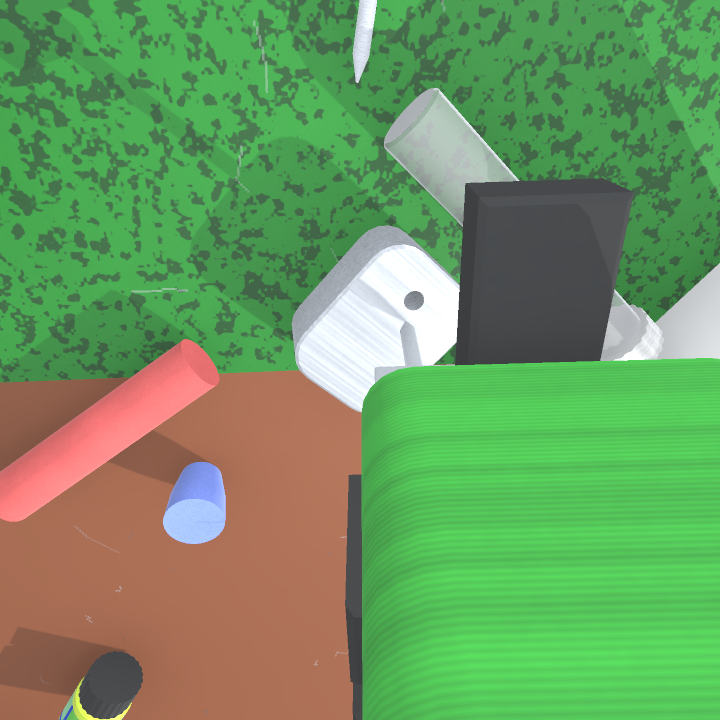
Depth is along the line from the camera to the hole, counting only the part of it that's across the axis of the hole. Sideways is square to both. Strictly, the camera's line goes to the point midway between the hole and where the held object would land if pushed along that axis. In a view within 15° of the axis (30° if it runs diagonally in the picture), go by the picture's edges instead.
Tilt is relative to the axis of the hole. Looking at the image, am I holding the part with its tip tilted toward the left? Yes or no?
No
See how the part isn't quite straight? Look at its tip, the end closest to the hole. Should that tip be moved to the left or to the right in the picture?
Left
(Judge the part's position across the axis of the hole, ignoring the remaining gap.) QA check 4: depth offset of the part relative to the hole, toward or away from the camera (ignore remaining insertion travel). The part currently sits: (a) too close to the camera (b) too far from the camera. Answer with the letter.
b
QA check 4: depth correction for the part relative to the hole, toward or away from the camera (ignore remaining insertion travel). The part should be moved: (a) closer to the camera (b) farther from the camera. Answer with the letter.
a
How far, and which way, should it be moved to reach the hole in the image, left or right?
5.7 mm right
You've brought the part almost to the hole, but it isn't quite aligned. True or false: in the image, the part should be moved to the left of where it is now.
False
